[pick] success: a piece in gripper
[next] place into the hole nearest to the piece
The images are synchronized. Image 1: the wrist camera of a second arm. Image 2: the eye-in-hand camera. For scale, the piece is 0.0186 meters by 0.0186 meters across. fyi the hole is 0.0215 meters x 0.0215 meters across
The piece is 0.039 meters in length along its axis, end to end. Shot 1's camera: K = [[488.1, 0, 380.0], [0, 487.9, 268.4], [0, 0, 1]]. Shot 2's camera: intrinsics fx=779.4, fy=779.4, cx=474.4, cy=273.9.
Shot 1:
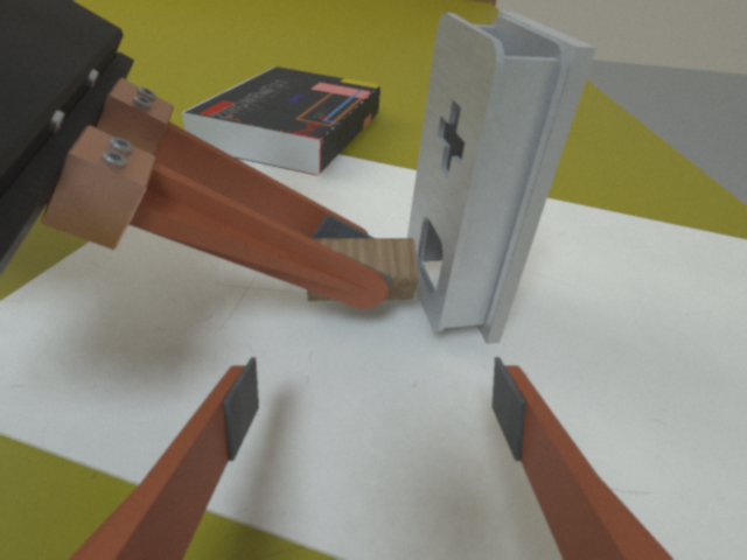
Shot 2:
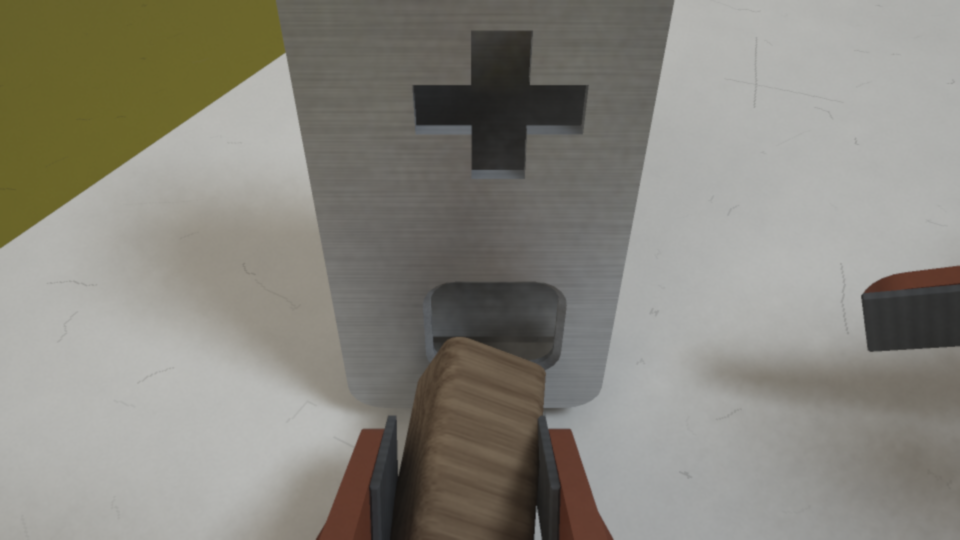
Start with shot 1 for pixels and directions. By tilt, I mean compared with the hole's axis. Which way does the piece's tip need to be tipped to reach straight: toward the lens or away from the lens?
Away from the lens, by 6.6°.

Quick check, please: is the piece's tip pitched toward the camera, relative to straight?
Yes

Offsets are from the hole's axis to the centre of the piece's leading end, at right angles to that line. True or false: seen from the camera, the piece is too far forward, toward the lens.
False

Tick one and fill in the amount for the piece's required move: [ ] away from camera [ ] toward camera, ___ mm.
Toward camera, 6 mm

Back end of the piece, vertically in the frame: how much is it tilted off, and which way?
2.6°, up

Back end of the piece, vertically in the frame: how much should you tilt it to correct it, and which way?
2.6°, down

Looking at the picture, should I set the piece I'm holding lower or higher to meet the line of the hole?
higher

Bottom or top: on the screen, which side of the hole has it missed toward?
bottom

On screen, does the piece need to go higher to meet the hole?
Yes
